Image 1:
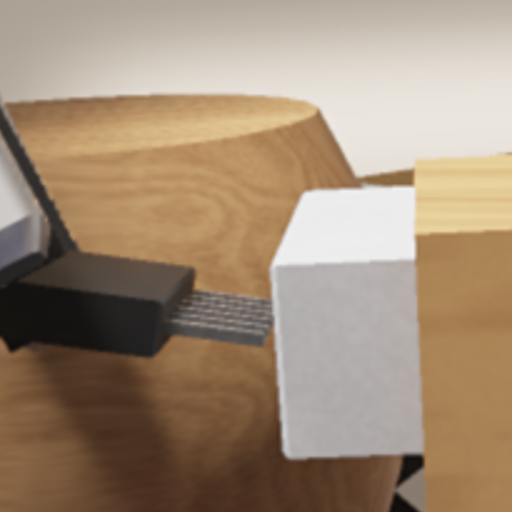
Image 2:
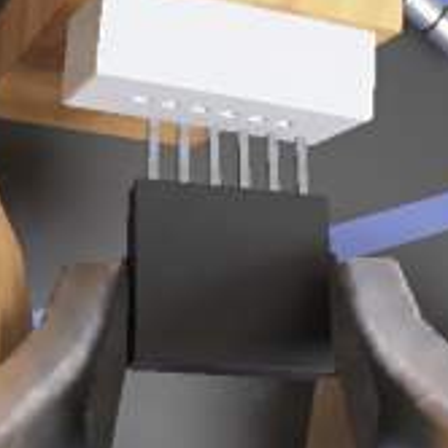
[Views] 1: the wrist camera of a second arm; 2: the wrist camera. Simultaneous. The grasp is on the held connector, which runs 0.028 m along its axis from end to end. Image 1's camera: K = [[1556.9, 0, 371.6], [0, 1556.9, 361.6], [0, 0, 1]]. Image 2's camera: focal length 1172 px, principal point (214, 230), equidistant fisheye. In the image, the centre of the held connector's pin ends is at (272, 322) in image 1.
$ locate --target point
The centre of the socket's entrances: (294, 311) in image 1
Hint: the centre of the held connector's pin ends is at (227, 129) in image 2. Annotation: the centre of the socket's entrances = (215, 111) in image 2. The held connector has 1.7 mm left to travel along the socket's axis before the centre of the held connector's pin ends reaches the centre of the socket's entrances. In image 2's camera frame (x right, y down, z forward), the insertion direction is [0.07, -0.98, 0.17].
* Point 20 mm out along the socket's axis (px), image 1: (58, 321)
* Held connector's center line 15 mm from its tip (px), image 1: (92, 297)
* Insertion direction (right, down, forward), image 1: [1.00, -0.04, -0.04]
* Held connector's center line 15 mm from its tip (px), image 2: (229, 253)
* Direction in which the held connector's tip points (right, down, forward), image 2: [-0.01, -0.94, 0.33]
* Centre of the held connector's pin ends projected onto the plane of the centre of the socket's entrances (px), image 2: (228, 115)
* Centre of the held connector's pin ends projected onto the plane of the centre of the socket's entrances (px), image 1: (292, 321)

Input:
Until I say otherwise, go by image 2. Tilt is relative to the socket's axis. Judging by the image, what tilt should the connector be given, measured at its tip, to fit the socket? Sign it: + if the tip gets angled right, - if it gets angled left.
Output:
4°

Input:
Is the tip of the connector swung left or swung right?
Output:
It's swung left.

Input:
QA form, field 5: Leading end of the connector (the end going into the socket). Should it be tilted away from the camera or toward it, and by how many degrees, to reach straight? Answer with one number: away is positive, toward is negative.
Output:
-10°

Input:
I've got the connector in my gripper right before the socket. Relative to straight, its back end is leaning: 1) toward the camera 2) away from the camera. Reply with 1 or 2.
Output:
1

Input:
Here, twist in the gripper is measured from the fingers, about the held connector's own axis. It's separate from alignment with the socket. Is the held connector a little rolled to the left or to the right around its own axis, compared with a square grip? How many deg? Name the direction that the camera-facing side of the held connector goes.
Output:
18° right

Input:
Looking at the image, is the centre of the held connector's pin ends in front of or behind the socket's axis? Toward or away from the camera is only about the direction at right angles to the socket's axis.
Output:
Behind

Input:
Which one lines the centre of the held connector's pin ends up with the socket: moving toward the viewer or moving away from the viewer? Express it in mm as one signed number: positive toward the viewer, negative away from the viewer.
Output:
1.0

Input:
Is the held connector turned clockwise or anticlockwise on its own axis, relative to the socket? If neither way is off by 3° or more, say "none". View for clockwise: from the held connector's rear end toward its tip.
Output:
Anticlockwise
